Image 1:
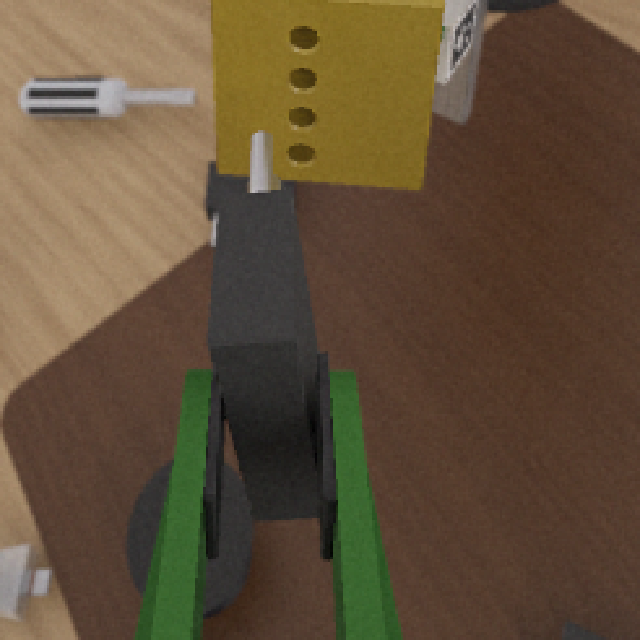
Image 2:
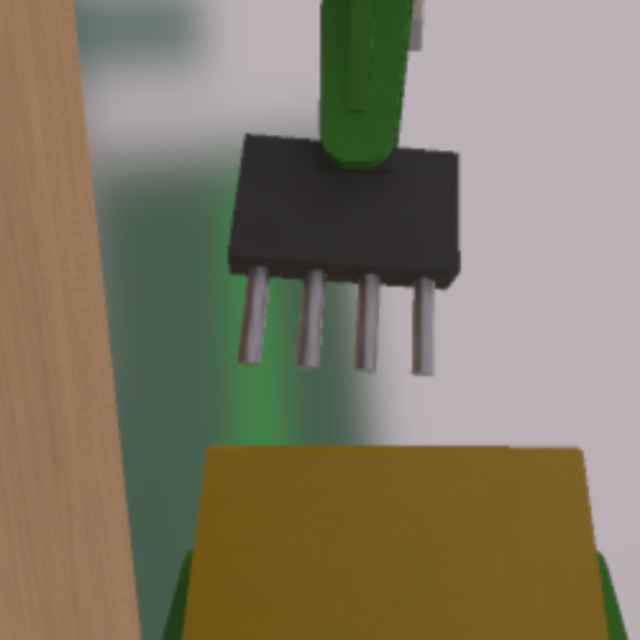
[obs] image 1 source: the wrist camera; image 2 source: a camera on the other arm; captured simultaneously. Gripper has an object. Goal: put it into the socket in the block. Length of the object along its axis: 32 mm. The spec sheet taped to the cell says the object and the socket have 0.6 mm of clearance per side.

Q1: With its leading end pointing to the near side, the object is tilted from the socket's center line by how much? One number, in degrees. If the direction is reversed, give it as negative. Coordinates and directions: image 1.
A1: -2
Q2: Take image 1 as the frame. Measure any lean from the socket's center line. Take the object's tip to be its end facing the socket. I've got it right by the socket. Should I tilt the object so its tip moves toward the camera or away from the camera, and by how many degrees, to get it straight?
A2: Tip toward the camera, 2°
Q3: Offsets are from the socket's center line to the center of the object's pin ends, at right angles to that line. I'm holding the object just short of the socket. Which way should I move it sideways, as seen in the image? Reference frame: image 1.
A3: Right.
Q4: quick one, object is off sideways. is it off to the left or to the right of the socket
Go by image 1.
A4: to the left
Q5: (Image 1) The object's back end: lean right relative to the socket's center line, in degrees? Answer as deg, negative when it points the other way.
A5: +5
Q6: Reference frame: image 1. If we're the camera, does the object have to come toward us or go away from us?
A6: toward us
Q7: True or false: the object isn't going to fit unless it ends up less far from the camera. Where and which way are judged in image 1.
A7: True
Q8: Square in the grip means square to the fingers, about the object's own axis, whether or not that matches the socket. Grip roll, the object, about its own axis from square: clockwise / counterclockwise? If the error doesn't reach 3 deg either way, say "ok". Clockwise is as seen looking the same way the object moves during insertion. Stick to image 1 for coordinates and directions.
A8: counterclockwise
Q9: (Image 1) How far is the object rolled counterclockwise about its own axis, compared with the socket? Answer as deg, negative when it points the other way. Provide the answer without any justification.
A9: +8
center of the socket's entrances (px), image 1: (302, 100)
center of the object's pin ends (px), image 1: (273, 201)
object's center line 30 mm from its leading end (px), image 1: (272, 418)
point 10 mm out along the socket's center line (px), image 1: (297, 149)
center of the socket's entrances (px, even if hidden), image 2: (386, 476)
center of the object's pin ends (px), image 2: (336, 369)
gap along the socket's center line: 13 mm
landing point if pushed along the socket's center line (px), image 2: (331, 480)
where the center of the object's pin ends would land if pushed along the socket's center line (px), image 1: (281, 131)
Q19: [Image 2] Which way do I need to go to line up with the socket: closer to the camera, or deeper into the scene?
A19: Closer to the camera.
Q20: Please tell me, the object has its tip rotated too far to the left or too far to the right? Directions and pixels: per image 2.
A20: Too far to the left.
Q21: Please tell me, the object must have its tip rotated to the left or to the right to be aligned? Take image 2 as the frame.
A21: To the right.
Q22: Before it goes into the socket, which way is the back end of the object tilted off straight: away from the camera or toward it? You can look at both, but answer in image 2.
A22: The back end is tilted 5° toward the camera.
